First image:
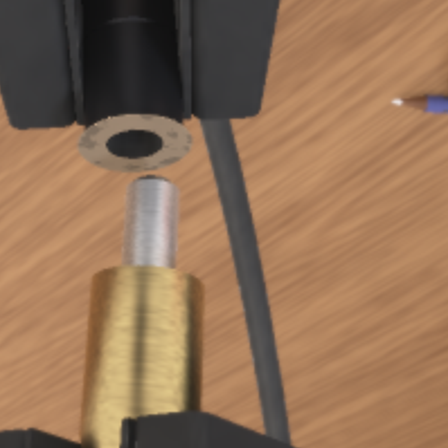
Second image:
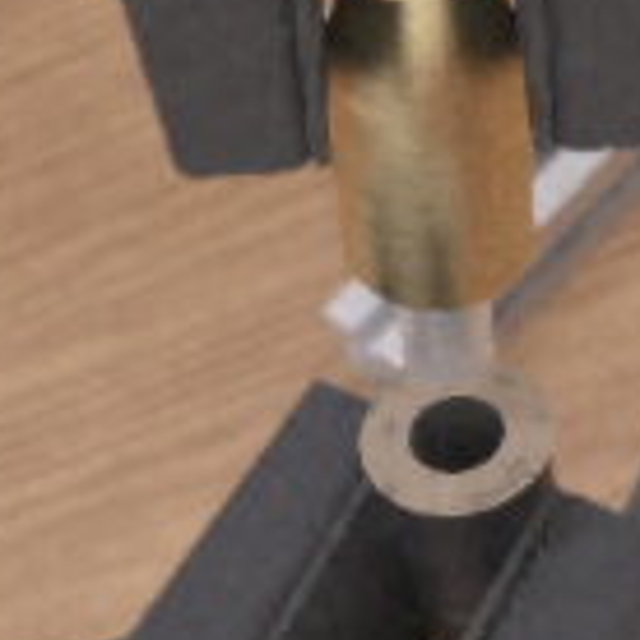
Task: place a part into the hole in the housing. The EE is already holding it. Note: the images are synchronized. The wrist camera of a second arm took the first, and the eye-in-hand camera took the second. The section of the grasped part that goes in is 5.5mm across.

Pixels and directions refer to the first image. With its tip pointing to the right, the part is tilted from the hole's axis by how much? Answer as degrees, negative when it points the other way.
+5.9

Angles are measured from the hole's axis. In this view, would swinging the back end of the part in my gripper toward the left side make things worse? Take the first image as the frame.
Yes

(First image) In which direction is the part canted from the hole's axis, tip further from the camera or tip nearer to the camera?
Nearer

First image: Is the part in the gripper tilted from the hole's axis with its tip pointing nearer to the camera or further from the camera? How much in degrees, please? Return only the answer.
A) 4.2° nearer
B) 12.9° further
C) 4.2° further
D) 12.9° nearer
A

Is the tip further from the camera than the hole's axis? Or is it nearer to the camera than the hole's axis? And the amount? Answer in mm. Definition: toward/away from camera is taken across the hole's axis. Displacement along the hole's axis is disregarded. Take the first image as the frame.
Further, 2.7 mm

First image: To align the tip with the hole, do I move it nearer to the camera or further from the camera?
Nearer
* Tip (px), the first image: (153, 182)
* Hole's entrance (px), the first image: (134, 144)
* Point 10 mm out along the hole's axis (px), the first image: (139, 232)
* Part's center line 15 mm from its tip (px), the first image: (145, 324)
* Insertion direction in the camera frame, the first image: [0.00, -0.82, 0.58]
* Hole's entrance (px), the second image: (456, 434)
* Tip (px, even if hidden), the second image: (448, 360)
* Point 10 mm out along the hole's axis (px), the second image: (425, 328)
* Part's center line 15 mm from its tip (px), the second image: (434, 190)
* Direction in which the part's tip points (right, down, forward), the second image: [0.13, 0.76, 0.63]
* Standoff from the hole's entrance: 3.2 mm
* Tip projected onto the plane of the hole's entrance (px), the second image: (457, 393)
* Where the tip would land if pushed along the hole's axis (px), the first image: (151, 156)

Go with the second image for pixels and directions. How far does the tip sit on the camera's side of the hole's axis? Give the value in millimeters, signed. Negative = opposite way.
-3.0
